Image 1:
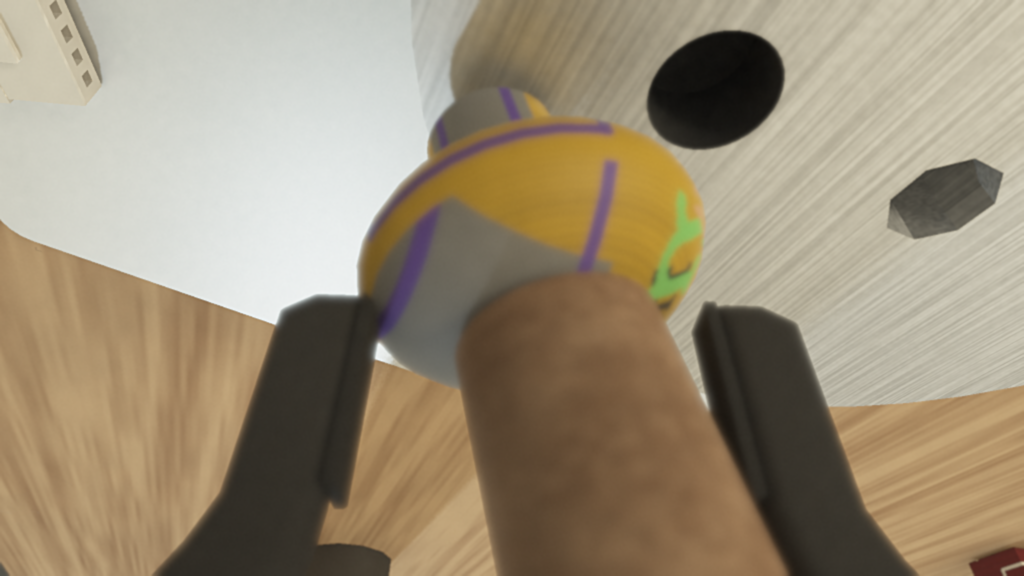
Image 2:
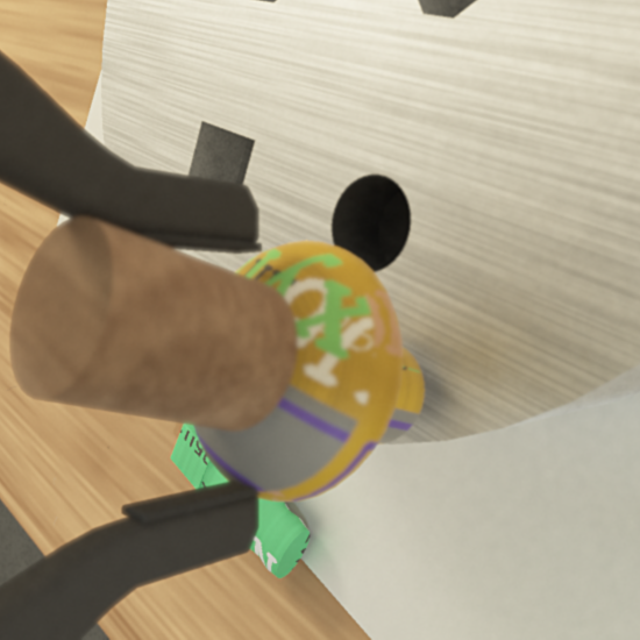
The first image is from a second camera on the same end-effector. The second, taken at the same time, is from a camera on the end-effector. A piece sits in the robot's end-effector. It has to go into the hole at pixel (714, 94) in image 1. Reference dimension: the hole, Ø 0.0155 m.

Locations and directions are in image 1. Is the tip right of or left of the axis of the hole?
left
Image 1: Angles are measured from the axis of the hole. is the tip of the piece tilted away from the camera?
no
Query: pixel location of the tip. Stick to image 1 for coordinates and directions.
x=490, y=142
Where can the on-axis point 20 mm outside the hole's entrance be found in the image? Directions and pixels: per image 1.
x=756, y=209
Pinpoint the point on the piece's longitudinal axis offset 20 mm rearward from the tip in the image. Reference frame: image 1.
x=531, y=264
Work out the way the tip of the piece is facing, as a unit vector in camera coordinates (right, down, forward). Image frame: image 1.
[-0.21, -0.75, 0.63]
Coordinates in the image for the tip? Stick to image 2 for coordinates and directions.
x=381, y=392
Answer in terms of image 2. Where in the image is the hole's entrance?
x=369, y=223
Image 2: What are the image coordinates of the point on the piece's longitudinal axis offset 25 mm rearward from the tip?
x=266, y=362
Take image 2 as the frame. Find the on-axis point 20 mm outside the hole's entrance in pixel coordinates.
x=281, y=211
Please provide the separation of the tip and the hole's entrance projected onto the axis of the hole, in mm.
4
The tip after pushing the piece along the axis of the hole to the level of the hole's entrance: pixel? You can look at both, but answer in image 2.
x=395, y=391
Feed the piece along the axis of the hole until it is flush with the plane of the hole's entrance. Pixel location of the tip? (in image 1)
x=491, y=124
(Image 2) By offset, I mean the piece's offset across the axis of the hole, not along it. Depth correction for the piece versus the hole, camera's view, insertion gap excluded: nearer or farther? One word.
farther
